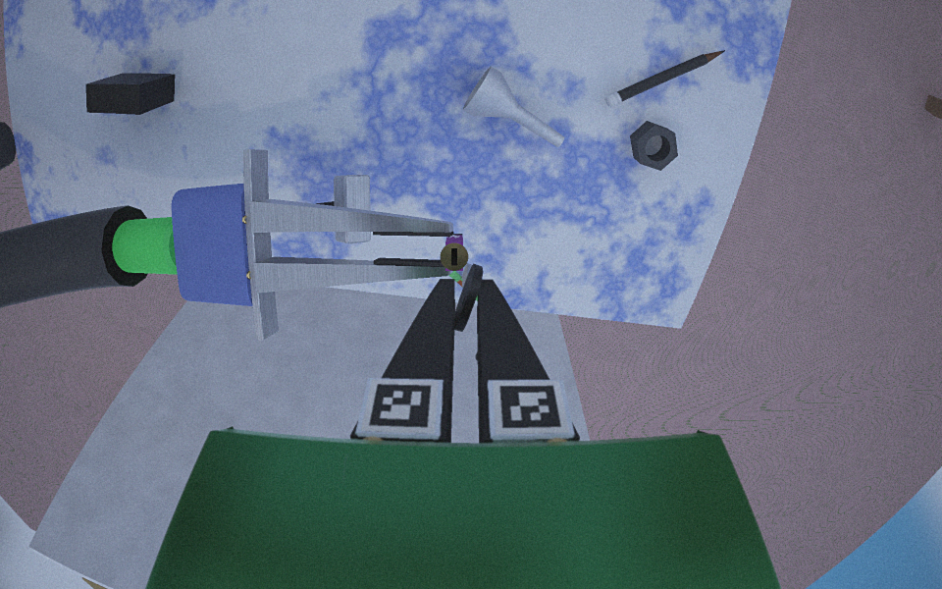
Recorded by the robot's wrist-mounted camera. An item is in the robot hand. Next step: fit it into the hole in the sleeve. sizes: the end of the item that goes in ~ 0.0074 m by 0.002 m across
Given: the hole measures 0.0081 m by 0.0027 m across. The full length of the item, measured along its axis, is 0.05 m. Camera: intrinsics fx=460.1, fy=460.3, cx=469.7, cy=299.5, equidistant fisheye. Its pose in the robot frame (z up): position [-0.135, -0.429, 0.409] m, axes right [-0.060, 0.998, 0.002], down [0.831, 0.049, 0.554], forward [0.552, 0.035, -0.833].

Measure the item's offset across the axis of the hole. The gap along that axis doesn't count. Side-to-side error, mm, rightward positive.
5.5 mm
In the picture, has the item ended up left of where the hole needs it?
No
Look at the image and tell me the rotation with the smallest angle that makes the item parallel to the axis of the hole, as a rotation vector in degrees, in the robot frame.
[0, -2, 0]
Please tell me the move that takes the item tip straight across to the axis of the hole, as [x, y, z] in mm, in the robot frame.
[-1.4, -5.5, -0.5]
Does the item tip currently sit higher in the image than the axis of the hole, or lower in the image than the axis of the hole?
Lower
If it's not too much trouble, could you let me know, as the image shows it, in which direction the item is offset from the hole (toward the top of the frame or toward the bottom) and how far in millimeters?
Toward the bottom of the frame, 1.7 mm
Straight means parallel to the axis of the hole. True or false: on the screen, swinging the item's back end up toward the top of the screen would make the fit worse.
False
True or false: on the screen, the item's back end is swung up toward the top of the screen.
False
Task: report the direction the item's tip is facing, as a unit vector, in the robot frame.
[0.28, 0.00, -0.96]
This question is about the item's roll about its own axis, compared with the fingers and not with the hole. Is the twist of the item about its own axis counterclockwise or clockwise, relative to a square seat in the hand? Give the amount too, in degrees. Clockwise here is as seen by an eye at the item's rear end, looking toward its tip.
Clockwise, 18.5°
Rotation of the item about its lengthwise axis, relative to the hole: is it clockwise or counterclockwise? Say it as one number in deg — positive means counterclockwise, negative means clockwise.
-18.6
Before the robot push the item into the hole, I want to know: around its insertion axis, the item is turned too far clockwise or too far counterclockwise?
Too far clockwise
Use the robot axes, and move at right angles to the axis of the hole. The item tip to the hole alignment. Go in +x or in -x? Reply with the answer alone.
-x
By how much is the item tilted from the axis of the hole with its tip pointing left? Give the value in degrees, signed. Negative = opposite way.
-0.2
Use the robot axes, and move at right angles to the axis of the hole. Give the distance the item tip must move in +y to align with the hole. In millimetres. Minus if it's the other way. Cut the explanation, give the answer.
-5.5
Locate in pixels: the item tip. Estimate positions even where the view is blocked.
(466, 270)
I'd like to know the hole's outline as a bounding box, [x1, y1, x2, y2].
[451, 248, 457, 265]
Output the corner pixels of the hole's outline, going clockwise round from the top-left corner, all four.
(451, 248), (457, 248), (457, 265), (451, 265)
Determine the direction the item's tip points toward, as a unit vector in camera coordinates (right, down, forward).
[-0.02, -0.30, 0.95]
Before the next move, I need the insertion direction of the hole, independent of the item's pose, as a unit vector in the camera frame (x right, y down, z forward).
[-0.02, -0.26, 0.97]
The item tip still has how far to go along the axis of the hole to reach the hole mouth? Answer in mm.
Hard to tell from nearly end-on: about 9 to 31 mm. A side view would settle it.
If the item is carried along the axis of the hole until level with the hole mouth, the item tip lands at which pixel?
(465, 260)
